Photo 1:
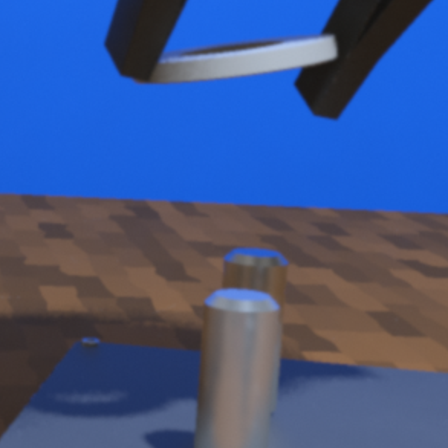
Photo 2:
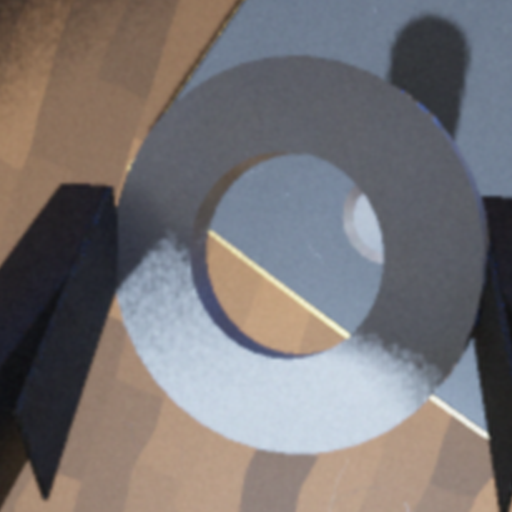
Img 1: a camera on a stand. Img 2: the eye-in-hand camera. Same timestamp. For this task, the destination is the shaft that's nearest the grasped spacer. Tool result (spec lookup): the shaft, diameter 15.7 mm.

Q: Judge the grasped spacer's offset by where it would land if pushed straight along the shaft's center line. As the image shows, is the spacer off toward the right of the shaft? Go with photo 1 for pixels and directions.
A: No
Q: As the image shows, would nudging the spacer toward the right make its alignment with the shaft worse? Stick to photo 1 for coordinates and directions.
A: No
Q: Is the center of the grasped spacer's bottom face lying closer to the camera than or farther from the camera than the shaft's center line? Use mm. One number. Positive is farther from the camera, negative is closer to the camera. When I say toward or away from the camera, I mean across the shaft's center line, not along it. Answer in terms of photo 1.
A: -3.5
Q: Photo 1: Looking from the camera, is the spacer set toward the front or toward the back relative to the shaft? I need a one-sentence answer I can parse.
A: It is set toward the front.
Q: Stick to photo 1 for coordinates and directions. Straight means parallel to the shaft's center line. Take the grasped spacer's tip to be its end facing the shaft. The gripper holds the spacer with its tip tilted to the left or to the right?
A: The tip is tilted to the right.
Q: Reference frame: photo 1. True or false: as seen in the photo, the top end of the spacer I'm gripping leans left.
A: True
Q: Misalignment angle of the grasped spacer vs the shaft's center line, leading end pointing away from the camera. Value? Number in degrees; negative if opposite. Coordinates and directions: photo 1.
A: 2
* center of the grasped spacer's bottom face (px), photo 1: x=234, y=69
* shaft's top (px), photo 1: x=242, y=294
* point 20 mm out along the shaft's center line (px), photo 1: x=249, y=200
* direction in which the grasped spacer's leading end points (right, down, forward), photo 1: [0.12, 0.97, 0.22]
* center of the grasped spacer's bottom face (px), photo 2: x=296, y=254
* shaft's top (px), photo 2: x=390, y=217
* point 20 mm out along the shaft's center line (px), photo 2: x=378, y=229
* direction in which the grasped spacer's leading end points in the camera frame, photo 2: [0.33, 0.08, 0.94]
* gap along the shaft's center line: 46.7 mm
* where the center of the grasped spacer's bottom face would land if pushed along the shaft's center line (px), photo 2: x=351, y=217
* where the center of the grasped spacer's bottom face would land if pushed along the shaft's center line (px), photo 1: x=217, y=296
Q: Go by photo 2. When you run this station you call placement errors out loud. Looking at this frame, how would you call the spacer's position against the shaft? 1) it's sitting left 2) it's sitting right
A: 1
